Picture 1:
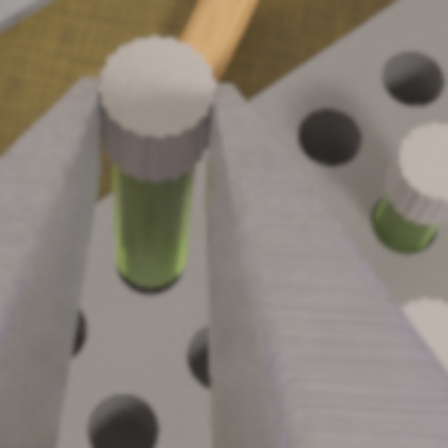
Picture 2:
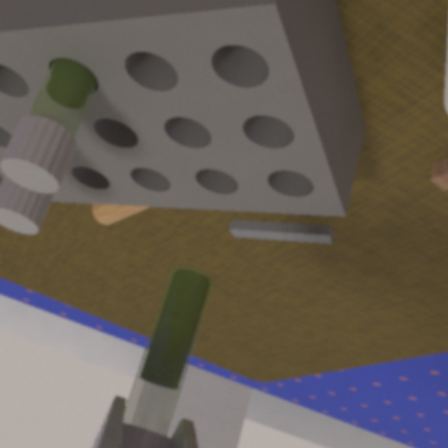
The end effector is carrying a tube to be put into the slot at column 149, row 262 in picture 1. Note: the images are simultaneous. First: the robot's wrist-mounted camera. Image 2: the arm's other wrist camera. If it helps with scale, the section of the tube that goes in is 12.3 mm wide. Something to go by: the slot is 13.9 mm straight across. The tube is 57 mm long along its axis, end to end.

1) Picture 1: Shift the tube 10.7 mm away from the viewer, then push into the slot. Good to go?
Not yet. Tilt the tube's rear end 4° toward the viewer, pivoting on its tip. Then make that move, and guide it straight in.
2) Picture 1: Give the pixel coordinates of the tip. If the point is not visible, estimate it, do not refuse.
(150, 255)
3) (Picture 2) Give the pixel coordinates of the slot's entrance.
(216, 181)
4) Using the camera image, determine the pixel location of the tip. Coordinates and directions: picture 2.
(193, 273)
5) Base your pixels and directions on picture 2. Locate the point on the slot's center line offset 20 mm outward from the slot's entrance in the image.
(199, 237)
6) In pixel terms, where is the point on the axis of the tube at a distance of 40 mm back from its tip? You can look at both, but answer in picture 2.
(148, 414)
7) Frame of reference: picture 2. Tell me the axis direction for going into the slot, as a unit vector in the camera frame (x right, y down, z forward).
[0.27, -0.89, 0.36]
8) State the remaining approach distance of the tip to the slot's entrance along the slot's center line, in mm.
35.7 mm
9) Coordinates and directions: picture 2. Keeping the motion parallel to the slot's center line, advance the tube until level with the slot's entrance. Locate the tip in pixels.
(227, 166)
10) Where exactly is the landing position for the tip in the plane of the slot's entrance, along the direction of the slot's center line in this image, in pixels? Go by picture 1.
(148, 313)
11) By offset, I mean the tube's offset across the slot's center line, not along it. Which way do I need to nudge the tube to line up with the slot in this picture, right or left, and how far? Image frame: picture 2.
Left, 1.6 mm
